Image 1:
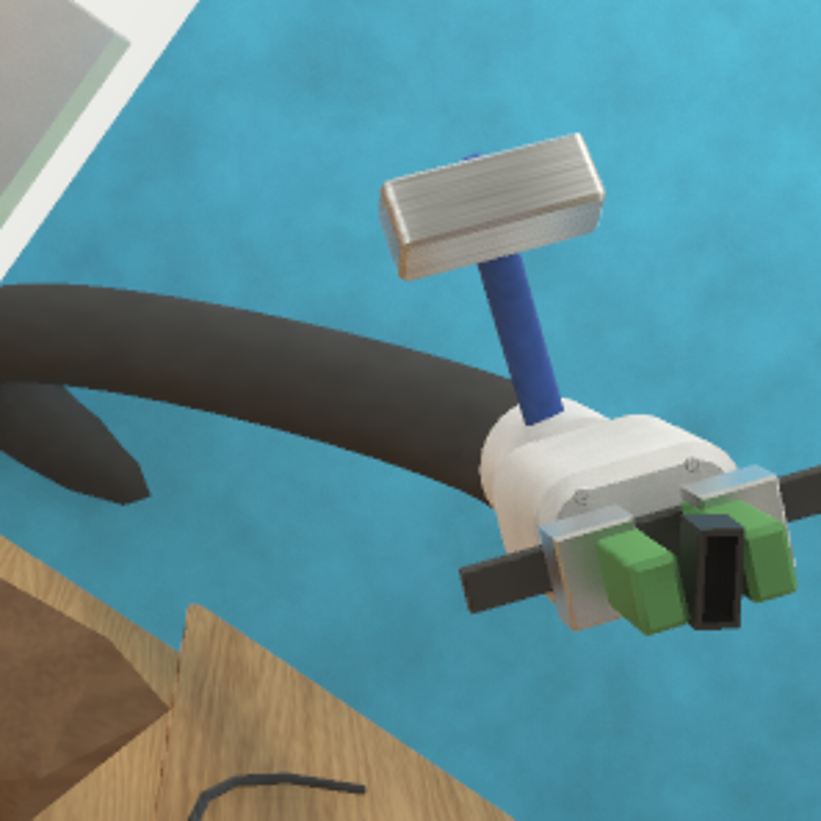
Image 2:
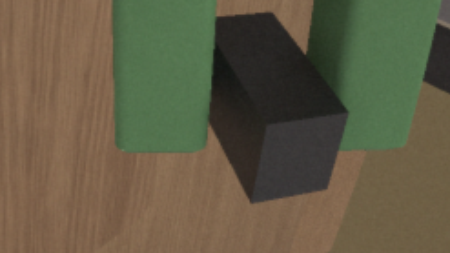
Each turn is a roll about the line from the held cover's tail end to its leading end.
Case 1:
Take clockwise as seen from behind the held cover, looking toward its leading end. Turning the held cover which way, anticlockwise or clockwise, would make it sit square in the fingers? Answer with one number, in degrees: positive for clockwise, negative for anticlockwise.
14
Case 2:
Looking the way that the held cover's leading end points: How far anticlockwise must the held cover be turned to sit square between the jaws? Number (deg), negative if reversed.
-14
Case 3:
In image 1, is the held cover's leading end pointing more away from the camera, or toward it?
toward
